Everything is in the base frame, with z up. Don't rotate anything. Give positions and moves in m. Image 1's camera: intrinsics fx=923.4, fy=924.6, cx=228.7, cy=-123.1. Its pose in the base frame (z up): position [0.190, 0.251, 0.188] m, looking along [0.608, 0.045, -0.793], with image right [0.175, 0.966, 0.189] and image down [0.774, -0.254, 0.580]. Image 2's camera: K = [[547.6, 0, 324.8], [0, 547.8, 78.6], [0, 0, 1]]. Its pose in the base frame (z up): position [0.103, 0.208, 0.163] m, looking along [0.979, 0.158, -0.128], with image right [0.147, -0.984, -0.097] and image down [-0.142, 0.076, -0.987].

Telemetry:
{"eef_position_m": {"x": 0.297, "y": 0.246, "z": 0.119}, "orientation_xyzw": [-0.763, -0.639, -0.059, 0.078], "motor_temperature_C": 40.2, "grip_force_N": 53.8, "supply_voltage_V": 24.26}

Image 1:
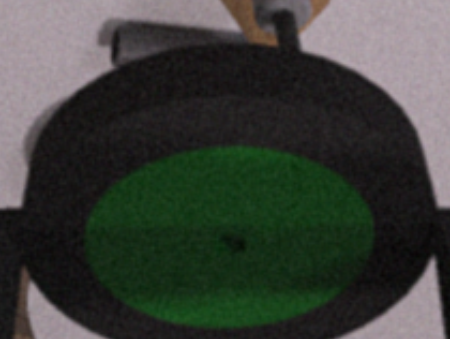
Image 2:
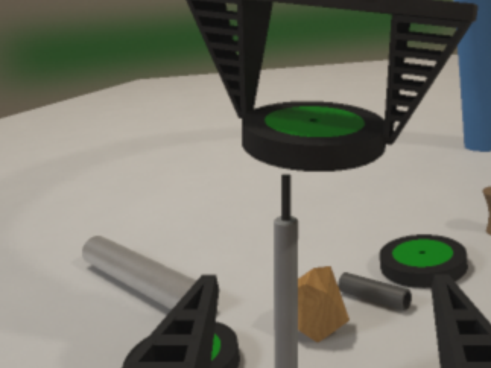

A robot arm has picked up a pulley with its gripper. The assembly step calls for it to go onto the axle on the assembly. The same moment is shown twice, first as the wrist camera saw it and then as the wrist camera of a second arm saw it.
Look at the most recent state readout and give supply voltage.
24.26 V
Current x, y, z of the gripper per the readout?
{"x": 0.297, "y": 0.246, "z": 0.119}
